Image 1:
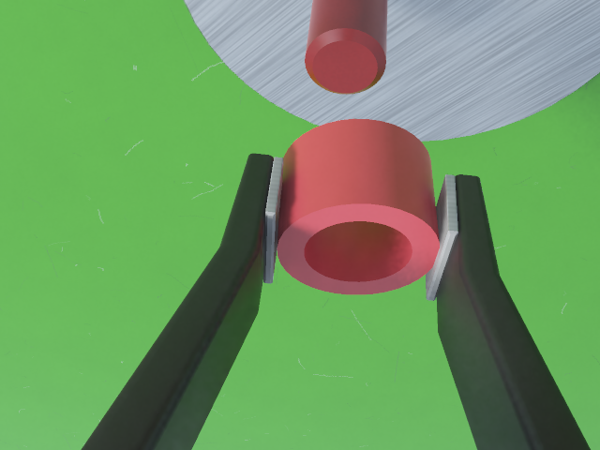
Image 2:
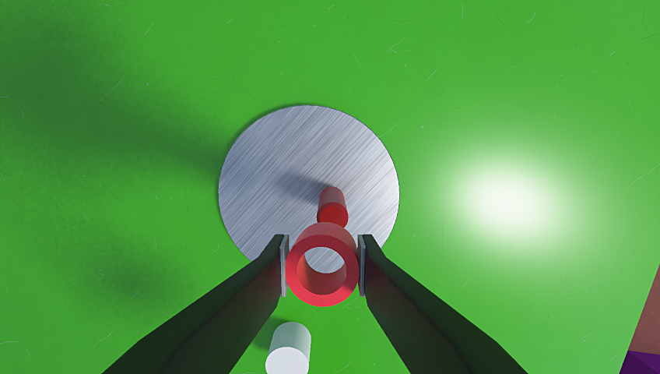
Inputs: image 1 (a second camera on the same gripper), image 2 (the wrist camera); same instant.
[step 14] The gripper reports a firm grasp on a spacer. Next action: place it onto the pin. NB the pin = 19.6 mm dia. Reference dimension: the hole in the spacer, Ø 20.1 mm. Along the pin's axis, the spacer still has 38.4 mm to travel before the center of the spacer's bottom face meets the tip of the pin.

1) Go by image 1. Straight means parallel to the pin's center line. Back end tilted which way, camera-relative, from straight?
Away from the camera.
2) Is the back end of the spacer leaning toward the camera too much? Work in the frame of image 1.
No
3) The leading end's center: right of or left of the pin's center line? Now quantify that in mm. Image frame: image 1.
right, 4 mm
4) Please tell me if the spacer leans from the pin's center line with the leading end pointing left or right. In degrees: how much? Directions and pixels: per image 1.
left, 4°
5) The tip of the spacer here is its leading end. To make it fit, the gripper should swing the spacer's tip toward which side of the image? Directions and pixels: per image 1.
Right
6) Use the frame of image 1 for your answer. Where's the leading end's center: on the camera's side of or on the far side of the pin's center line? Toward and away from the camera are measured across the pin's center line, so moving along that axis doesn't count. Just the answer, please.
camera's side
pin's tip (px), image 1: (344, 67)
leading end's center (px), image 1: (355, 170)
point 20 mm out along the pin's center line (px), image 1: (340, 124)
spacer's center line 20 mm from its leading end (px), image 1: (357, 252)
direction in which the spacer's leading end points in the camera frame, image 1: [0.03, -0.81, 0.59]
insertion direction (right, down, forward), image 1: [0.09, -0.76, 0.64]
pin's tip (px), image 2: (332, 218)
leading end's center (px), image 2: (325, 252)
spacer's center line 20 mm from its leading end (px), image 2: (321, 270)
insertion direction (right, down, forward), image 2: [0.00, -0.16, 0.99]
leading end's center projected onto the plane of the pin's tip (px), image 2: (326, 225)
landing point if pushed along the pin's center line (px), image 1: (362, 53)
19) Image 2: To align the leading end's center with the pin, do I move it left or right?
right
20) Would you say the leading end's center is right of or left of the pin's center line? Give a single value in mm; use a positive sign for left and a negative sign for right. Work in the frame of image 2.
4
